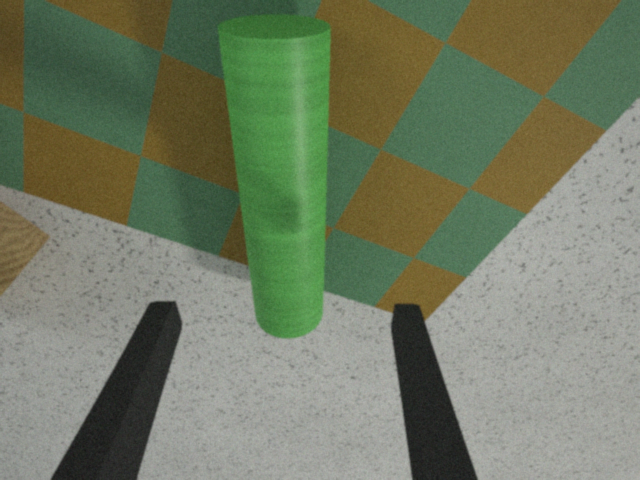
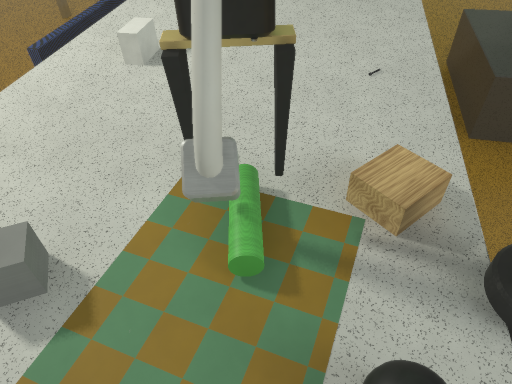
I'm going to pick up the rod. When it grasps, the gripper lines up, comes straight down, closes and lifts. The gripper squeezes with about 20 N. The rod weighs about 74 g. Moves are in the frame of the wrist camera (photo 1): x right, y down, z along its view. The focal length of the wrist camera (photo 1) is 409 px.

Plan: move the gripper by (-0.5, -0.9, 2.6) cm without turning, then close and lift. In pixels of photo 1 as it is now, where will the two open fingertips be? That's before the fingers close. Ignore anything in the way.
(190, 275) and (365, 276)

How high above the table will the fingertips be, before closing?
2.9 cm

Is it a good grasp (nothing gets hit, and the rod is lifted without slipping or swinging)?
No.
